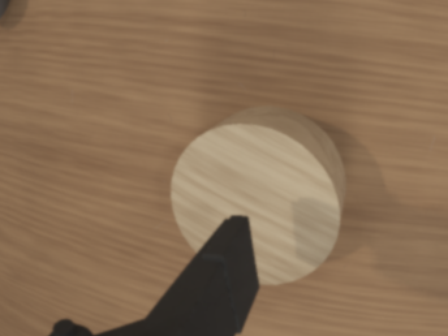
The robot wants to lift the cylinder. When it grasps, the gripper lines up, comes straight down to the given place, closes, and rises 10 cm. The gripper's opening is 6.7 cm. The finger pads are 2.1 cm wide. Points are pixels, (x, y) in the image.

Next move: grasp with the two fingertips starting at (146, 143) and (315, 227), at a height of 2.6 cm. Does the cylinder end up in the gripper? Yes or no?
No
